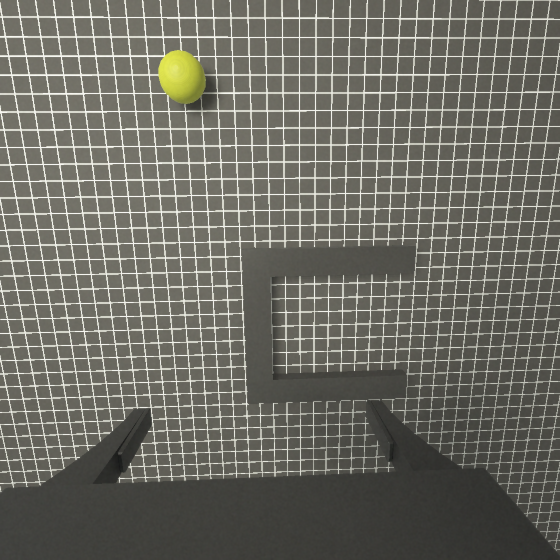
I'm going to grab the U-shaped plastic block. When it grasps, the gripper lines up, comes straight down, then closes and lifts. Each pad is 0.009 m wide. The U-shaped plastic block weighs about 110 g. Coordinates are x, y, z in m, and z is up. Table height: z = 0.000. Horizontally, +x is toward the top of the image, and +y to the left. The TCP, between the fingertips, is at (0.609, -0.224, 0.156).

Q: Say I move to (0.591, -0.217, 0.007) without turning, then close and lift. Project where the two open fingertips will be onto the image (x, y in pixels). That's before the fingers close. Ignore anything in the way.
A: (203, 333) and (310, 330)

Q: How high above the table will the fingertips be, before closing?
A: 0.007 m

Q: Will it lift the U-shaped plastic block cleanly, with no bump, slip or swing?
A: Yes.

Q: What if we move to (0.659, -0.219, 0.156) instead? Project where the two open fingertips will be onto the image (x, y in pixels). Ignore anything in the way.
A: (131, 310) and (361, 305)

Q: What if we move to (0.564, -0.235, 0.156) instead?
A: (182, 496) and (383, 487)
